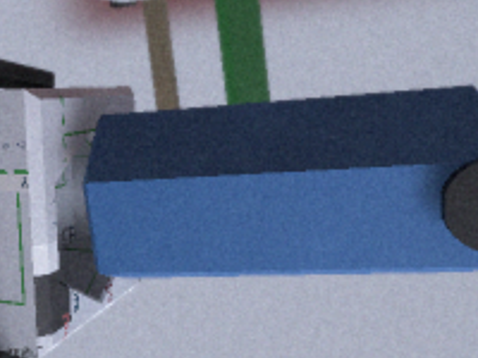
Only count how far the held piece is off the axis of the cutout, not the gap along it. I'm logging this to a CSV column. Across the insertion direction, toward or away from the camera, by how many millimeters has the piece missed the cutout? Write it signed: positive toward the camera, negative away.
3.3

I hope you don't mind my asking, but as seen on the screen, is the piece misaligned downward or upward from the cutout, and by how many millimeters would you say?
Upward, 3.9 mm

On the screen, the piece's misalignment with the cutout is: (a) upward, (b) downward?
(a) upward

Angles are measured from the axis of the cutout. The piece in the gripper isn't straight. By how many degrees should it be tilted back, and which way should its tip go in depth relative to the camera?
10°, tip away from the camera

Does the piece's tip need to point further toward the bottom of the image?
No
